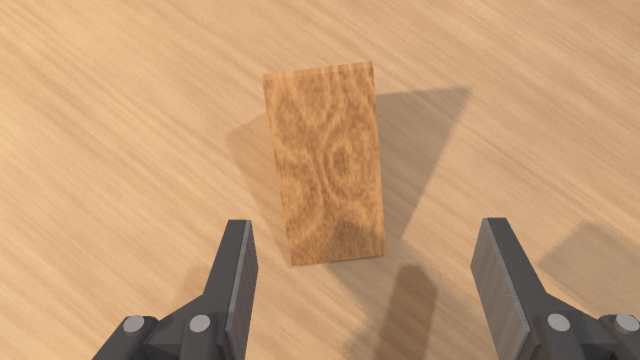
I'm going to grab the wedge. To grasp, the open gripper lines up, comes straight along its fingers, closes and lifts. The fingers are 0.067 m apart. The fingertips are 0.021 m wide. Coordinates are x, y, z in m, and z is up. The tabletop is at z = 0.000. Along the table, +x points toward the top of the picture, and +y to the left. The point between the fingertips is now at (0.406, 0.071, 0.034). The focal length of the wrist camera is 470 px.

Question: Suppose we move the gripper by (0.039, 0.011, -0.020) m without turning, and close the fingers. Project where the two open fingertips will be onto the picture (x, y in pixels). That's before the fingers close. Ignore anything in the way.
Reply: (236, 133) and (423, 130)

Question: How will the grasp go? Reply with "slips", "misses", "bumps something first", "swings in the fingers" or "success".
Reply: success
